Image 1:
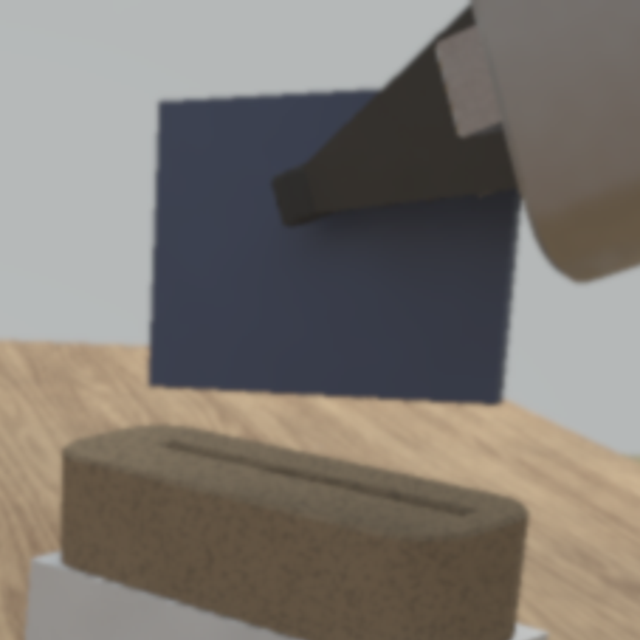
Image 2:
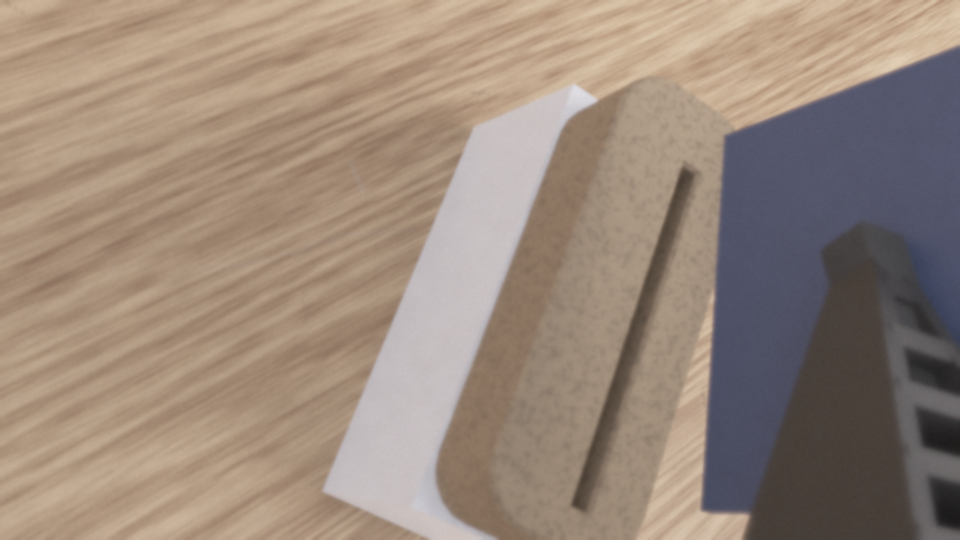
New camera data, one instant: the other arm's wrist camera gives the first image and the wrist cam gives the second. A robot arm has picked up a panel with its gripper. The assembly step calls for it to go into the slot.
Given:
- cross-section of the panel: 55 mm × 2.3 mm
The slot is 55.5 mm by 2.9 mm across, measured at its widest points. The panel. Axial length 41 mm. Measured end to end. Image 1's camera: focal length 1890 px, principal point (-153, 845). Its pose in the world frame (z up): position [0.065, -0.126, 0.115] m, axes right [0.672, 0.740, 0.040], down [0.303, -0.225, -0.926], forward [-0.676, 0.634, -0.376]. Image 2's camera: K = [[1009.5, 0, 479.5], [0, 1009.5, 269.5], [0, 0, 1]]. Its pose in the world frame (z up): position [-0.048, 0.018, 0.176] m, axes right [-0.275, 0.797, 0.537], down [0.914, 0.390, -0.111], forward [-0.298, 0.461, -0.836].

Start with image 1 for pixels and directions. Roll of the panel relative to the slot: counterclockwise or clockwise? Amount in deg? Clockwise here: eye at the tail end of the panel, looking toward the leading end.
12° counterclockwise

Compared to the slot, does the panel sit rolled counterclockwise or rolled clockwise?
counterclockwise

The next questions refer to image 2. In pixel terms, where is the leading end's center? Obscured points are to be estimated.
(717, 314)

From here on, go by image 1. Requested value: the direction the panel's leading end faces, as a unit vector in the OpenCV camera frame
[0.01, 0.95, 0.31]

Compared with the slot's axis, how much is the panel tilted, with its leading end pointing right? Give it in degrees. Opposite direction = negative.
0

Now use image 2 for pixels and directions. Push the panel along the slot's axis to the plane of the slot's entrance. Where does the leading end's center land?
(673, 322)

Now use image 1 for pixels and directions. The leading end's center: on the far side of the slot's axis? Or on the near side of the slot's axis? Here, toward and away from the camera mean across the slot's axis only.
far side

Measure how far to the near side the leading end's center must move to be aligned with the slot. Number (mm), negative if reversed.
+6.3

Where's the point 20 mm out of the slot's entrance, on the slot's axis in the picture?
(314, 333)

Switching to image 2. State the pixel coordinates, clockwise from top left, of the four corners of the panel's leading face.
(723, 135), (733, 141), (711, 513), (699, 510)

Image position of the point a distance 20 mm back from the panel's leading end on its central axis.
(838, 290)

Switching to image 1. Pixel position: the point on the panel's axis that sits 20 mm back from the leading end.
(323, 250)

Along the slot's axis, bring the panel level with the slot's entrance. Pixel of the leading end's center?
(309, 464)

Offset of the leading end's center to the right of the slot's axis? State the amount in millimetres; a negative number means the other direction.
+0.5

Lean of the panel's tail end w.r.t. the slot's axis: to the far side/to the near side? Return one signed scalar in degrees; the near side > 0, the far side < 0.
-7

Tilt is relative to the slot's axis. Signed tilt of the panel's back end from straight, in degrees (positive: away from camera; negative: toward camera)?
+7°

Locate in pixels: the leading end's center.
(314, 395)

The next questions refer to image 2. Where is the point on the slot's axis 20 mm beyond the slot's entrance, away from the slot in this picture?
(731, 312)

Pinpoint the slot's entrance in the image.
(639, 328)

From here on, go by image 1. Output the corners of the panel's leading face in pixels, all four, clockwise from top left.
(148, 387), (156, 386), (501, 404), (495, 406)

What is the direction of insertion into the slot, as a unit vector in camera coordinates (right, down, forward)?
[0.04, 0.90, 0.43]

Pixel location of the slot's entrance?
(305, 475)

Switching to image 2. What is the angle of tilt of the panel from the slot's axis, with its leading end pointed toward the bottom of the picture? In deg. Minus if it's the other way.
+1
